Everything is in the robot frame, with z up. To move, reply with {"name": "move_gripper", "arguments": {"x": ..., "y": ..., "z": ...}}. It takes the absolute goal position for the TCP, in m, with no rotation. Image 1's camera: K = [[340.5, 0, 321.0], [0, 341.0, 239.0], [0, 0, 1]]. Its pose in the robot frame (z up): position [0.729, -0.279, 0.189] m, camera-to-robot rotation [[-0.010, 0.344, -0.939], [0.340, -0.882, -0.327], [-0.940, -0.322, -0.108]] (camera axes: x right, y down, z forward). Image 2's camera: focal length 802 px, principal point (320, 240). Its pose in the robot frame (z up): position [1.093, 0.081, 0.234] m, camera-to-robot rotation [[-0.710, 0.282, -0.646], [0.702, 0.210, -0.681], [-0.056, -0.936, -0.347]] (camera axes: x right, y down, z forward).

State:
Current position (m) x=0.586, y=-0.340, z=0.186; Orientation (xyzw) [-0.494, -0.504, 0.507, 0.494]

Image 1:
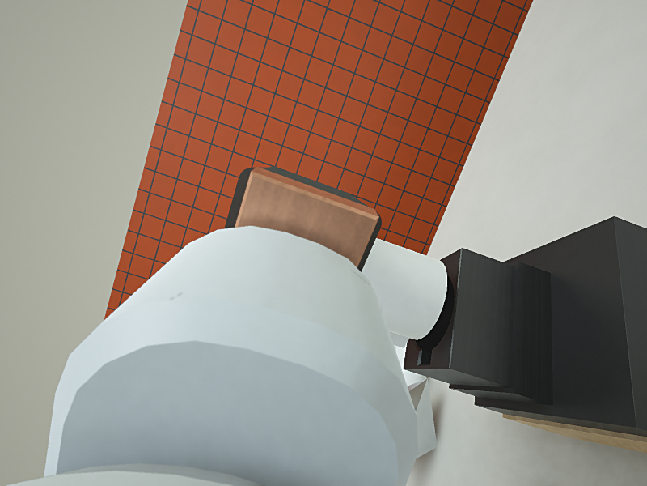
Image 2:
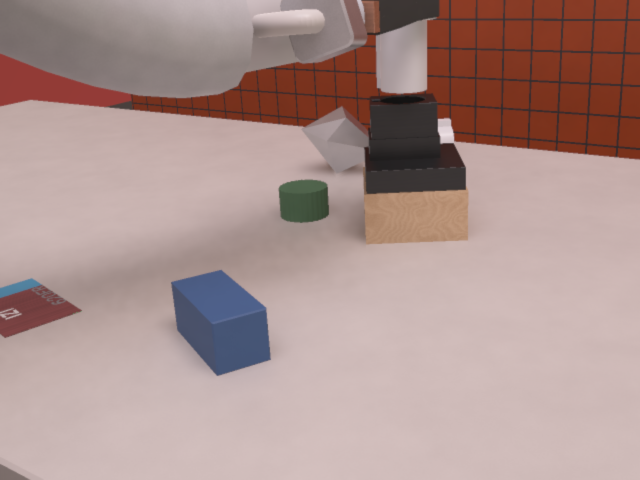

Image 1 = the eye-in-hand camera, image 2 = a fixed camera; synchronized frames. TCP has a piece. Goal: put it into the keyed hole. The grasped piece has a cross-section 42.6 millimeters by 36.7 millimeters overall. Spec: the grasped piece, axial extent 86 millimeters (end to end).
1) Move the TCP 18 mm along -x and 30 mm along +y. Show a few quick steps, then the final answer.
Now at x=0.586, y=-0.340, z=0.186
Move by x=-0.018, y=0.030, z=0.000
x: 0.586 - 0.018 = 0.568
y: -0.340 + 0.030 = -0.310
z: 0.186 + 0.000 = 0.186
Answer: {"name": "move_gripper", "arguments": {"x": 0.568, "y": -0.310, "z": 0.186}}
